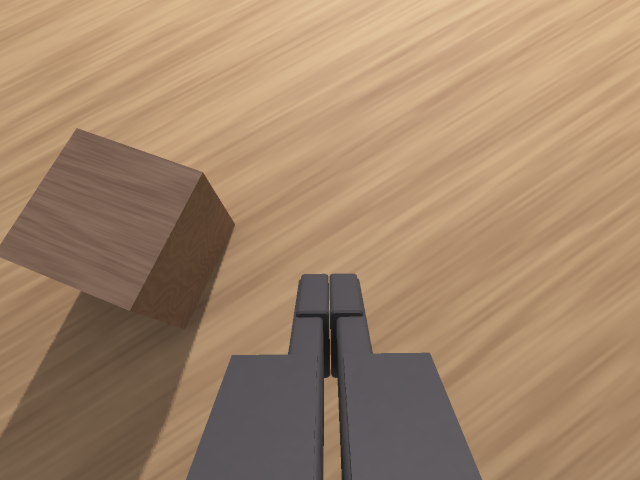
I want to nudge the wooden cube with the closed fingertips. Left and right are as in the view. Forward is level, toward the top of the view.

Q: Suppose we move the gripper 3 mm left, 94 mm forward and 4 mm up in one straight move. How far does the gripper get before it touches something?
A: All the way
